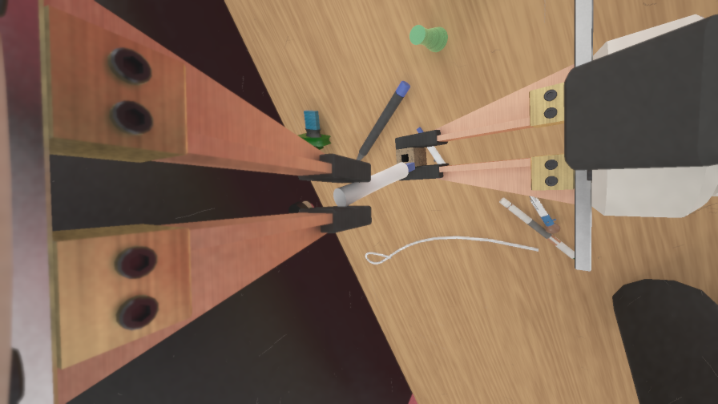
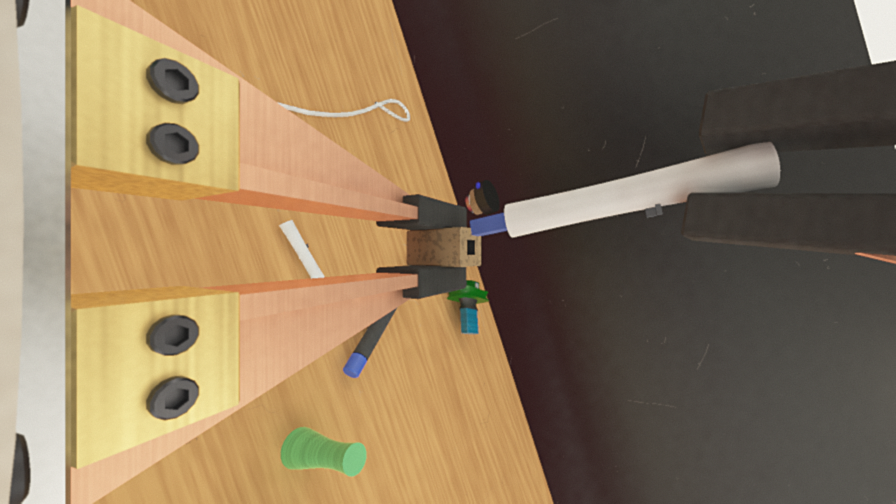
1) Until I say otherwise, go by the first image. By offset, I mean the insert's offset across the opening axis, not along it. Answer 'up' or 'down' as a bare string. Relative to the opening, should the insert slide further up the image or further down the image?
up
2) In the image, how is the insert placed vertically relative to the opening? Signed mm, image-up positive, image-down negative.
-5 mm
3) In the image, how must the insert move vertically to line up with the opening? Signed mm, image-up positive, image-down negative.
+5 mm
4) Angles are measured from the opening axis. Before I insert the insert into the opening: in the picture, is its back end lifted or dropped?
Dropped
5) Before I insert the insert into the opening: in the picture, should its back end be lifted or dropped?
Lifted
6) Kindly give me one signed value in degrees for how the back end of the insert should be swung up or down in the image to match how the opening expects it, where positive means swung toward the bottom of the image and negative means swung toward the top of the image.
-9.5°
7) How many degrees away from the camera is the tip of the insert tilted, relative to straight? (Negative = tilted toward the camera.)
-7.3°
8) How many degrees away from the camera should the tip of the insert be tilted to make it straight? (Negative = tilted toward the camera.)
7.3°
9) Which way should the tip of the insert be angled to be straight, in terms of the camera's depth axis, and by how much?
Away from the camera, 7.3°
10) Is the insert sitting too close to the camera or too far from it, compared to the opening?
Too close
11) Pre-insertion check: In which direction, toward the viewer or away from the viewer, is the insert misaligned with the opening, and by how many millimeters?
Toward the viewer, 7 mm
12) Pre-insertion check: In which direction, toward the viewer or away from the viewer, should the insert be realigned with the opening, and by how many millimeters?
Away from the viewer, 7 mm
